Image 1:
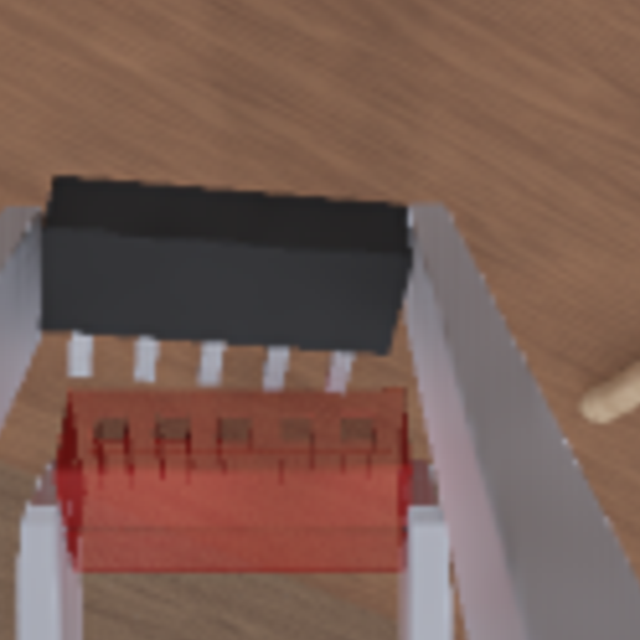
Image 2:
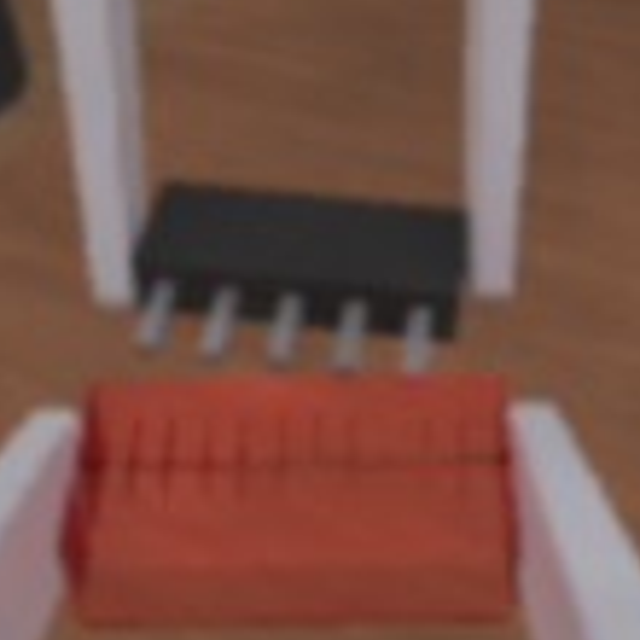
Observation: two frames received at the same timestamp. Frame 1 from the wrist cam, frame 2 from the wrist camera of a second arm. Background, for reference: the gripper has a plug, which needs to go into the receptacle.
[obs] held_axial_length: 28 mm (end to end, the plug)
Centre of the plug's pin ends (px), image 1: (208, 377)
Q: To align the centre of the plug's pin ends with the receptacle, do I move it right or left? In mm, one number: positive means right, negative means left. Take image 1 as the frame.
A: +3
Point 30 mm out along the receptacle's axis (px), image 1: (225, 259)
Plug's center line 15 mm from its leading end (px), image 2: (299, 281)
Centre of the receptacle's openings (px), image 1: (234, 426)
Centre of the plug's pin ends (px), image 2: (276, 366)
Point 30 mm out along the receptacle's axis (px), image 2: (306, 240)
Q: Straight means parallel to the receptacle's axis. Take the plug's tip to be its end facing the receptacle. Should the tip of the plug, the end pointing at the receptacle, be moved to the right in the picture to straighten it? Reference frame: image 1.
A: Yes
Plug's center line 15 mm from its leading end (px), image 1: (220, 293)
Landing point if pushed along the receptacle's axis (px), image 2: (273, 419)
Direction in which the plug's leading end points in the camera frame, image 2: [-0.14, 0.63, -0.76]
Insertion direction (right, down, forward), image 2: [0.00, 0.64, -0.77]
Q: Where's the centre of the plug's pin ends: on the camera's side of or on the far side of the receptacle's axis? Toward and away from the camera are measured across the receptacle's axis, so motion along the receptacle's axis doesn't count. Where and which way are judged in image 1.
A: Far side
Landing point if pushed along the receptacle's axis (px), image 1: (211, 420)
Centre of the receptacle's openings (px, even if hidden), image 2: (299, 412)
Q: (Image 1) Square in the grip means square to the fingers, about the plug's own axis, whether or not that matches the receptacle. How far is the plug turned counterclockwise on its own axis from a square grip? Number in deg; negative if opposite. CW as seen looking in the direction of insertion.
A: +2
